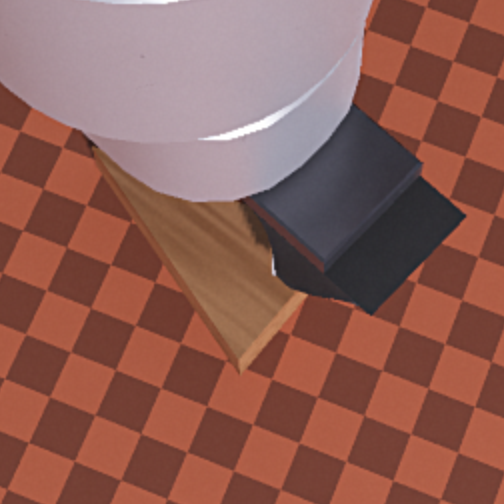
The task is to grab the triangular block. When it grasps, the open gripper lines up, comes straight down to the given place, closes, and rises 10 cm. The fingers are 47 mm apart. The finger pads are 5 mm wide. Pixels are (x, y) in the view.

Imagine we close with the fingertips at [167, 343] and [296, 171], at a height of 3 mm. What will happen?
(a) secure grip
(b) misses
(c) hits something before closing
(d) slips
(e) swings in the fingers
a
